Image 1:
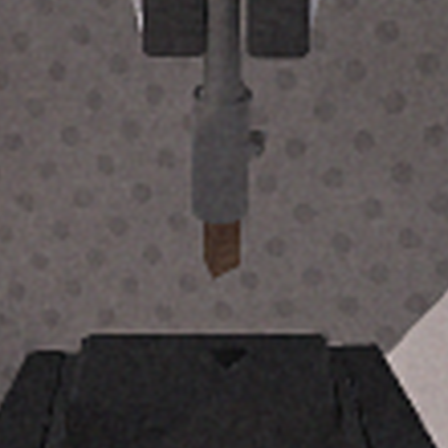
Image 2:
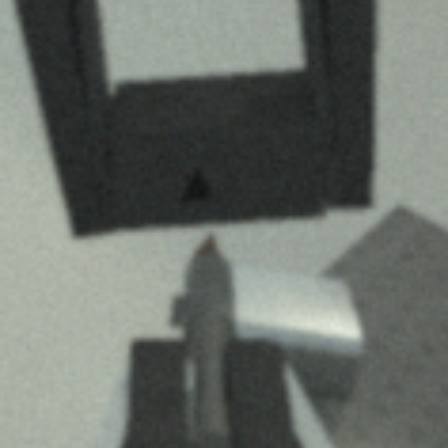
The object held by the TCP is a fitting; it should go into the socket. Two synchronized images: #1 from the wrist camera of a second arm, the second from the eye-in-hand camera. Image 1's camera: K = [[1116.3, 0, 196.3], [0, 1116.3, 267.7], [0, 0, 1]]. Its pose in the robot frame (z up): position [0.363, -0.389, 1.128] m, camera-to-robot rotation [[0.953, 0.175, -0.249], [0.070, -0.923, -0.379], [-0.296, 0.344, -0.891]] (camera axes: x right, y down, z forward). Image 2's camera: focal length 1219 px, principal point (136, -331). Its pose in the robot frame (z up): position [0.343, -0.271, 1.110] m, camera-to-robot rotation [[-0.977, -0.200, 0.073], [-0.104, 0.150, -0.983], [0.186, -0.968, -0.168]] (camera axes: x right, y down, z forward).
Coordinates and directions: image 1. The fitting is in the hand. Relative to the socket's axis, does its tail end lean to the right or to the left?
right
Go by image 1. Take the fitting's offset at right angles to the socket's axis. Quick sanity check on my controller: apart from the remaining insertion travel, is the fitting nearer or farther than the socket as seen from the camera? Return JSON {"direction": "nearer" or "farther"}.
{"direction": "farther"}
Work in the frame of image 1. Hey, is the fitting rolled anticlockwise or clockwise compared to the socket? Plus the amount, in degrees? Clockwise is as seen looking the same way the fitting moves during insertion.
Hard to tell from this view: probably between 38° clockwise and 8° clockwise. A closer look or another angle would help.
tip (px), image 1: (218, 269)
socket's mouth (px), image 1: (227, 355)
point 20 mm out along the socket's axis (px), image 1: (225, 224)
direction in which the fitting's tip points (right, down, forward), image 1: [-0.01, 0.87, 0.49]
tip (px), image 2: (209, 248)
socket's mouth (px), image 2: (197, 189)
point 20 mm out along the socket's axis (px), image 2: (201, 251)
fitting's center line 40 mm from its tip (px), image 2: (210, 407)
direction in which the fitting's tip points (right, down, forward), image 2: [0.06, -0.02, 1.00]
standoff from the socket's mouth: 11 mm
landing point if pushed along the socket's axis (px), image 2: (206, 213)
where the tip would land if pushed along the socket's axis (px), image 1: (219, 339)
